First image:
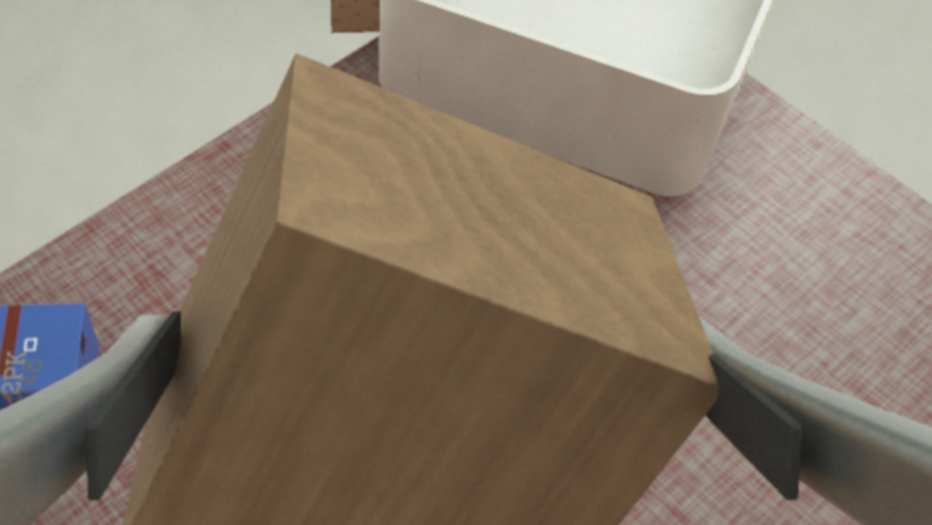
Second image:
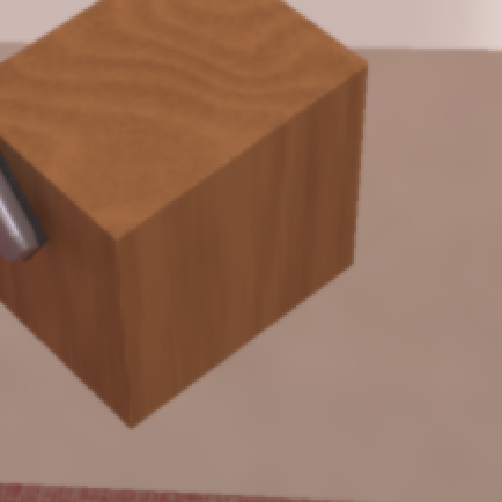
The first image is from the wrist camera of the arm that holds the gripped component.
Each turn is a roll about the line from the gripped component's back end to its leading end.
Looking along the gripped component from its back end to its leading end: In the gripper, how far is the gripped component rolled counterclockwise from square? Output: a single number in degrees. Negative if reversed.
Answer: -24
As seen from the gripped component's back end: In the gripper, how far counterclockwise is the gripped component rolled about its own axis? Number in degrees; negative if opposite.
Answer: -24
